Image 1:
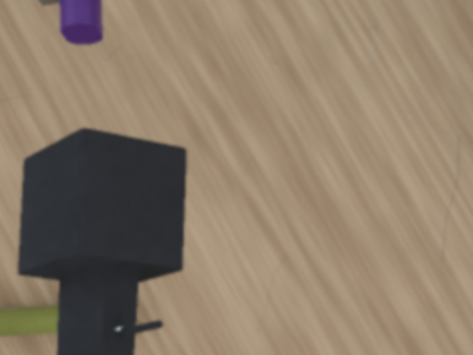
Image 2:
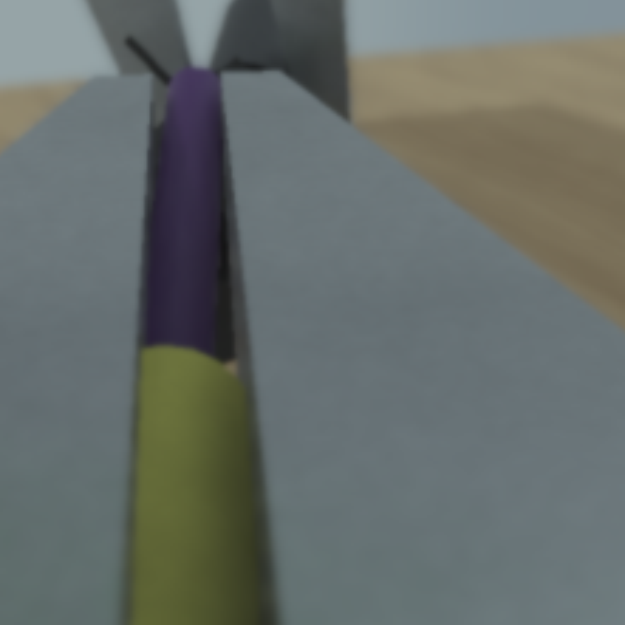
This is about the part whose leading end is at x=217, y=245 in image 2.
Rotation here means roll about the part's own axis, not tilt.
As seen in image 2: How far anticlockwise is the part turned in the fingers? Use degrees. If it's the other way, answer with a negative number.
28
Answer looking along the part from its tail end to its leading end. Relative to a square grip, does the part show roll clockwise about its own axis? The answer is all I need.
yes
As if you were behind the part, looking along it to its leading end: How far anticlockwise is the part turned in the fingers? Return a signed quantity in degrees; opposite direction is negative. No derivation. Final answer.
-28
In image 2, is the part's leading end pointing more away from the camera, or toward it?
toward
